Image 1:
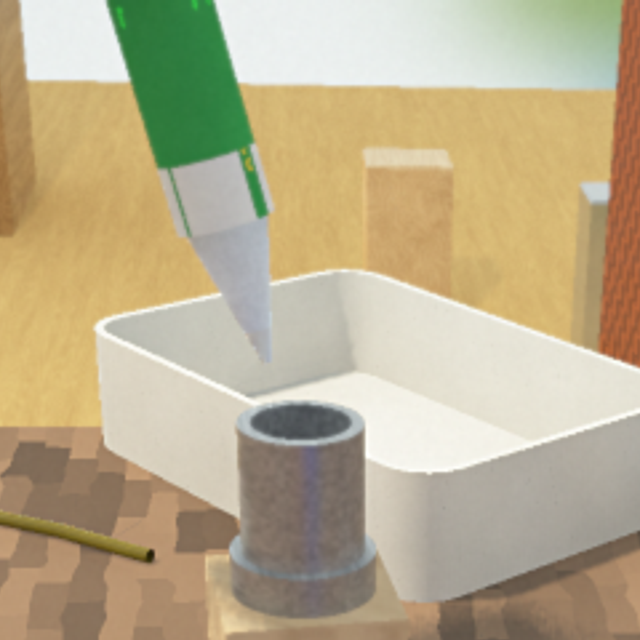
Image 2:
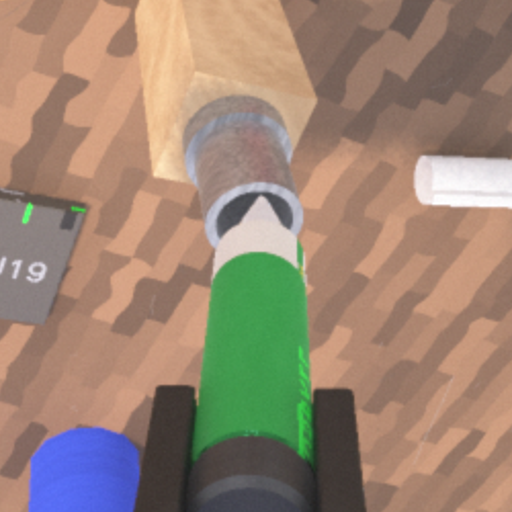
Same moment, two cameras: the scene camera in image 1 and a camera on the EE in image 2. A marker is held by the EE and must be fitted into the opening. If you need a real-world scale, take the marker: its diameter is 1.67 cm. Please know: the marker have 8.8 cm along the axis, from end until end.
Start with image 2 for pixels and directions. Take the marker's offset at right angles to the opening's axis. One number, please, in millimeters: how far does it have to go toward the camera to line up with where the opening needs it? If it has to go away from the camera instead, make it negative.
-12 mm
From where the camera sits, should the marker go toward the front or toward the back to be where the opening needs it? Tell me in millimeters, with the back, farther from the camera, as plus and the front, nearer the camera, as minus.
+12 mm
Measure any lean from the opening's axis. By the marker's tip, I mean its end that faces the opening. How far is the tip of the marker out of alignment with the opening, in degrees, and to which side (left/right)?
8 degrees, right
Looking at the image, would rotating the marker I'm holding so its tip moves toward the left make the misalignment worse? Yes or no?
No
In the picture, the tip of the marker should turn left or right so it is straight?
left
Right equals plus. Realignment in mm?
-3 mm
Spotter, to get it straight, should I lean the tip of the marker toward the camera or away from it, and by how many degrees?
Toward the camera, 14°
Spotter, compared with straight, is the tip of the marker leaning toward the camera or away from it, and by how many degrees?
Away from the camera, 14°
